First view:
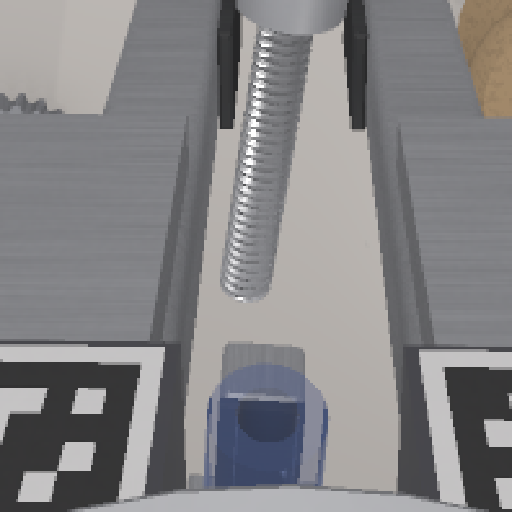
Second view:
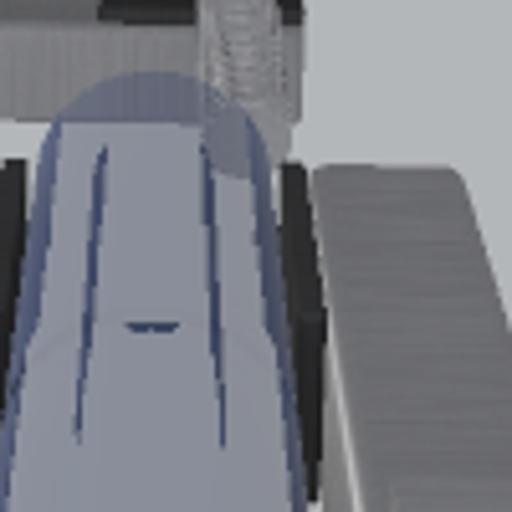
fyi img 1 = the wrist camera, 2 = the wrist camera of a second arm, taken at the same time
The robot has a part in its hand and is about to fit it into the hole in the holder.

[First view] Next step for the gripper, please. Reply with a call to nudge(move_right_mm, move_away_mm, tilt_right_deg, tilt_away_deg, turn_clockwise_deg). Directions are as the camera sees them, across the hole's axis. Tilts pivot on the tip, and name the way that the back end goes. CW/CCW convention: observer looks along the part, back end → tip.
nudge(4.9, -7.8, -4, 0, 0)
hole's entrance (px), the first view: (268, 414)
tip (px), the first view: (244, 283)
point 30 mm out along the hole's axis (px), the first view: (281, 250)
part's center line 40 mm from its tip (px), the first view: (281, 54)
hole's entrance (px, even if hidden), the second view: (153, 178)
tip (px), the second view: (246, 142)
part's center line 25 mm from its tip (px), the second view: (237, 12)
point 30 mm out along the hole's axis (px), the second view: (155, 28)
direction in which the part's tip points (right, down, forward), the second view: [-0.03, 0.39, -0.92]
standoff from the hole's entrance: 16.3 mm
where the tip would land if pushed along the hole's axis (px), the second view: (254, 235)
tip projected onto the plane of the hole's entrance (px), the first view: (239, 367)
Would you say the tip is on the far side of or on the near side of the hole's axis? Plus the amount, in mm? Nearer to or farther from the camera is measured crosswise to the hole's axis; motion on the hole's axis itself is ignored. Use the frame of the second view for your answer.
far side, 5.1 mm
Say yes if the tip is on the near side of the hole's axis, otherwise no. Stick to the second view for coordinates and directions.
no
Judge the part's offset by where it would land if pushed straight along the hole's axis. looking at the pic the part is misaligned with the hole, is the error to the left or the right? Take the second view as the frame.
to the right
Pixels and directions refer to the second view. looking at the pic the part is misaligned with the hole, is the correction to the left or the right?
to the left
